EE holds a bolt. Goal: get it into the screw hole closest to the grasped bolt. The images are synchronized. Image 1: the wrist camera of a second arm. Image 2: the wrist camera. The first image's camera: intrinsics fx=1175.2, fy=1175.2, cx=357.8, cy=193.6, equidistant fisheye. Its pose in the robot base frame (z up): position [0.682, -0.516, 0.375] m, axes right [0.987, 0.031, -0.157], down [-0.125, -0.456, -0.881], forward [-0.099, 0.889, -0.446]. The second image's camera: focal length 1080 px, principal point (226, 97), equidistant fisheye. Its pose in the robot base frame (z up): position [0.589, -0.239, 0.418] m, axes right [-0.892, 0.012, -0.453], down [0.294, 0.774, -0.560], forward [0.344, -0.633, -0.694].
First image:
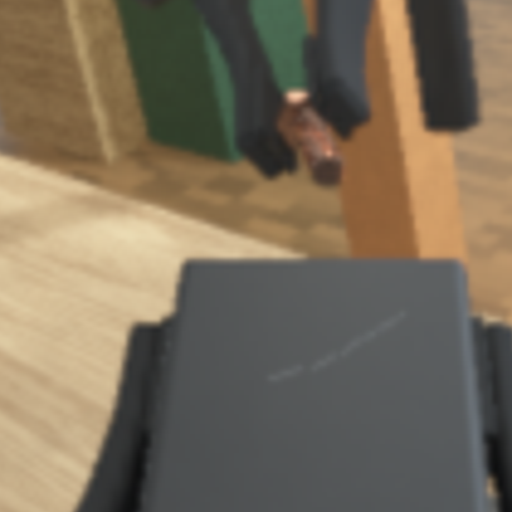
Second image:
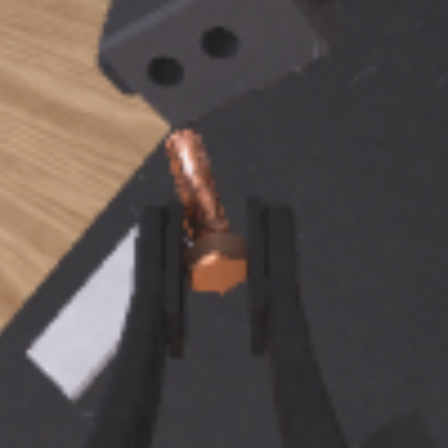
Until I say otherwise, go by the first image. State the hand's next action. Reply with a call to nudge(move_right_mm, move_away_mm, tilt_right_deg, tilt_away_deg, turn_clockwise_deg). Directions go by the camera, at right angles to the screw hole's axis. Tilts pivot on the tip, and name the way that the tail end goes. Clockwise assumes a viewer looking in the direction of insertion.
nudge(-1.8, 3.6, 10, -15, 0)
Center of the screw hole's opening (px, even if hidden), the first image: (311, 311)
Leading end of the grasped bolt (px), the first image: (328, 171)
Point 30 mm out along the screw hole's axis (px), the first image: (316, 184)
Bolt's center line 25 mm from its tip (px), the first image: (305, 119)
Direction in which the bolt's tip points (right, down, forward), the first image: [0.19, 0.40, -0.90]
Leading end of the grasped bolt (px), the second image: (183, 141)
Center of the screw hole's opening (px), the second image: (219, 43)
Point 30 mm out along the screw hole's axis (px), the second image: (204, 154)
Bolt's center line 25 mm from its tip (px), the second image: (216, 261)
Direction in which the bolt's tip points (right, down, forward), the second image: [-0.22, -0.70, 0.68]
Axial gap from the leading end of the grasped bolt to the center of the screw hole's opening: 28.8 mm
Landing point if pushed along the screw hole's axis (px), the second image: (200, 35)
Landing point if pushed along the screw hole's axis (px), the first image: (324, 294)
